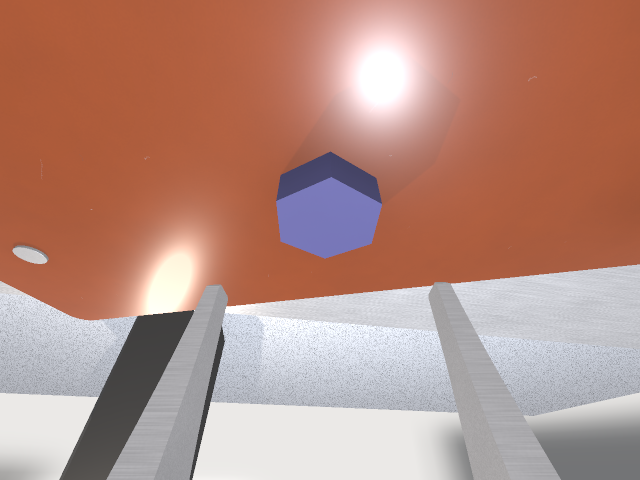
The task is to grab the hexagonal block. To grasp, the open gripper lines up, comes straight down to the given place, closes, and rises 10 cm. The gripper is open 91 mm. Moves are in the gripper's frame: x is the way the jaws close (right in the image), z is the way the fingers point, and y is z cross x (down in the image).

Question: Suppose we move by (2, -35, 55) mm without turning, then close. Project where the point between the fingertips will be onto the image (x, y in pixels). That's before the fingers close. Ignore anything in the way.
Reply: (329, 151)

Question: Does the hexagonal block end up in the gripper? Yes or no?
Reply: No

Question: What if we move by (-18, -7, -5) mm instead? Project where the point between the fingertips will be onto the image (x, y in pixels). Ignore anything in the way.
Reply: (282, 290)

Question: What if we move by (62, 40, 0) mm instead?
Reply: (442, 326)

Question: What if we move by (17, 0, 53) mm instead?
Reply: (356, 207)

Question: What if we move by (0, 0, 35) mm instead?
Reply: (326, 231)
